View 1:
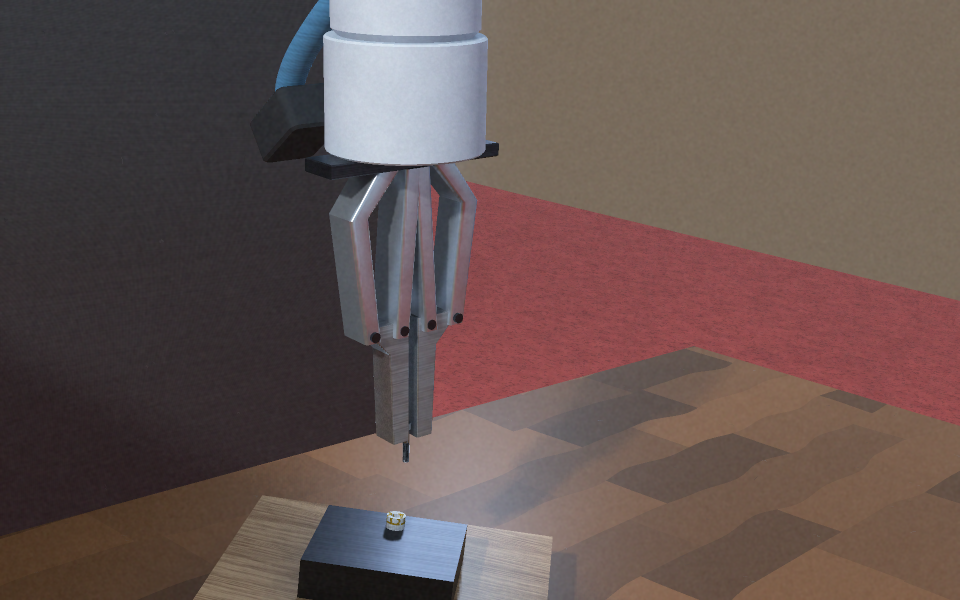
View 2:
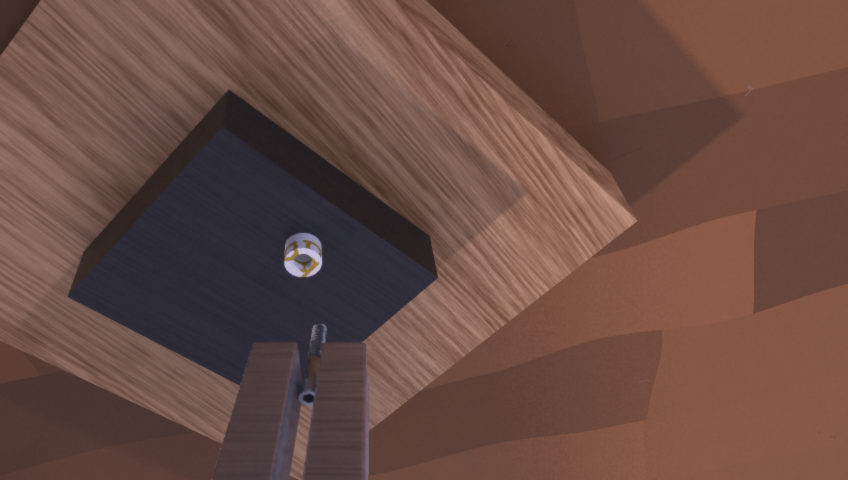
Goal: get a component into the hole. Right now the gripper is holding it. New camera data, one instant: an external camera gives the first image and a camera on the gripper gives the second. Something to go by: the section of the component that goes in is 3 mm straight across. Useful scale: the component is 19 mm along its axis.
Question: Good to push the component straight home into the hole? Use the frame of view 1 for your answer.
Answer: No. Swing the component's tail end 5 degrees to the right and 4 degrees further from the camera, pivoting on its tip. Shift the component 1.6 mm to the left and 3.9 mm nearer to the camera. Then guide it straight in.
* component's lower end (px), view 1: [405, 461]
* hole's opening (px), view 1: [396, 515]
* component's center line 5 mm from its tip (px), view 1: [405, 451]
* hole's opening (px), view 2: [303, 262]
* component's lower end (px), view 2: [319, 328]
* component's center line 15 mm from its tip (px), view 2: [311, 382]
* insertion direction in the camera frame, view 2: [-0.12, -0.60, 0.79]
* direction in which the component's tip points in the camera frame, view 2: [0.00, -0.60, 0.80]
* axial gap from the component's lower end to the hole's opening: 24.6 mm
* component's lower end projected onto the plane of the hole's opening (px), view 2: [318, 254]
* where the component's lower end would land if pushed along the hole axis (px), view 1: [400, 511]
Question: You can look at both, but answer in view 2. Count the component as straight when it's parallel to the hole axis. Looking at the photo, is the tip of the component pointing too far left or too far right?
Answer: It's pointing too far right.
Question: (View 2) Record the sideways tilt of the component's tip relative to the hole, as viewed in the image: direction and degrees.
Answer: Right, 7°
